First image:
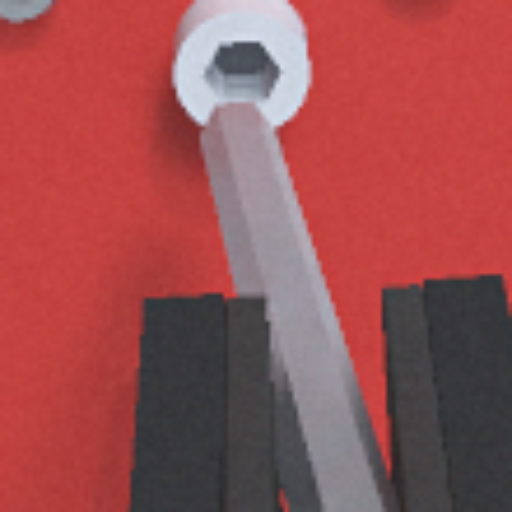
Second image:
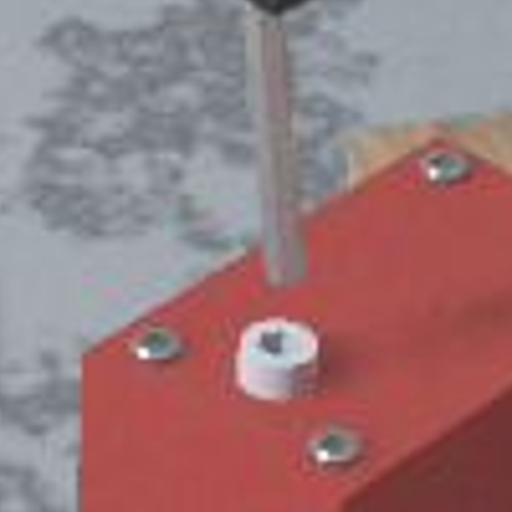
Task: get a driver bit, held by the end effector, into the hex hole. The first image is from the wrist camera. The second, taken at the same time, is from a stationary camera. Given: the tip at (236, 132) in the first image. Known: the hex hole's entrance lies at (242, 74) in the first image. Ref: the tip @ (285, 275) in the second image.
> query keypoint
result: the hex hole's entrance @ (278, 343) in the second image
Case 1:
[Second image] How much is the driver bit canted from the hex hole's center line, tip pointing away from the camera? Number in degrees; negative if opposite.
2
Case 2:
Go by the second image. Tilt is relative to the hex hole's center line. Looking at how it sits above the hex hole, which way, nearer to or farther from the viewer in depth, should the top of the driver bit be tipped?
Away from the viewer
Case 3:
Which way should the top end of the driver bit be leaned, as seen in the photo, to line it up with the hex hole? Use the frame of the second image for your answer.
Right
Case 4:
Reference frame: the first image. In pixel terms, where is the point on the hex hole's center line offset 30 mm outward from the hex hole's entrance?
(256, 302)
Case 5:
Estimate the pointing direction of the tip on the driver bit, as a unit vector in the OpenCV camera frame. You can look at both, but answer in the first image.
[-0.14, -0.27, 0.95]
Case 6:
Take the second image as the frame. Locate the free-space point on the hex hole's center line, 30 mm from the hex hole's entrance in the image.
(293, 104)
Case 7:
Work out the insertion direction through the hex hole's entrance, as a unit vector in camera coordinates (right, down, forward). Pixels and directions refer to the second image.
[-0.08, 0.80, 0.59]
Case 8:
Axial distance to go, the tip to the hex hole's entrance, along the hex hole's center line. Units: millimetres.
9 mm
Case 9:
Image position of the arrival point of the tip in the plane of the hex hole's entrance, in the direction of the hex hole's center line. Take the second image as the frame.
(281, 346)
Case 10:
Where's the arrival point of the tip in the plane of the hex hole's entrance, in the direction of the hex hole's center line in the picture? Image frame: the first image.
(233, 72)
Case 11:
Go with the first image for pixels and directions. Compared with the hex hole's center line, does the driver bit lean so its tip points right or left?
Left
